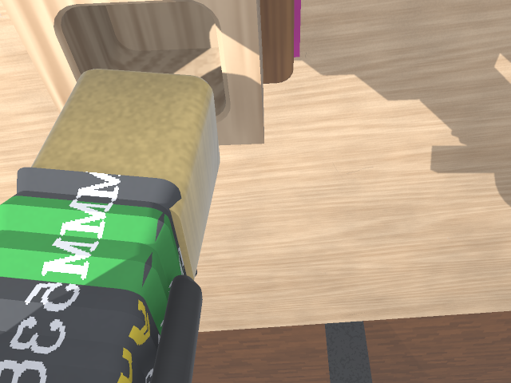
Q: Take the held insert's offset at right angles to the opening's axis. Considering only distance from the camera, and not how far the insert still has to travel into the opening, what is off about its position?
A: It is too far from the camera
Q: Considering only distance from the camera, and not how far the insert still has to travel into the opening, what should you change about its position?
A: Move it closer to the camera
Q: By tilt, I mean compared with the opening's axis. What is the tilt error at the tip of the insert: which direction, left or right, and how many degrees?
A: Right, 7°
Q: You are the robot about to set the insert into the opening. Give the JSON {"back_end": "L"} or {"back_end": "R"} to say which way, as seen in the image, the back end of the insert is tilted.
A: {"back_end": "L"}
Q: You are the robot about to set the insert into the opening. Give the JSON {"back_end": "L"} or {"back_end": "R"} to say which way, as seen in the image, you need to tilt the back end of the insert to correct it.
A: {"back_end": "R"}
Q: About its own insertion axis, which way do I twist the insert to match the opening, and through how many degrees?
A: Counterclockwise, through 3 degrees.
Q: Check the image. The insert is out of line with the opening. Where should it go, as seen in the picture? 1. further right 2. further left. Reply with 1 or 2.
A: 2
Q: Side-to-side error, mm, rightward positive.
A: 3.0 mm
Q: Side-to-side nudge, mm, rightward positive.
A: -3.0 mm
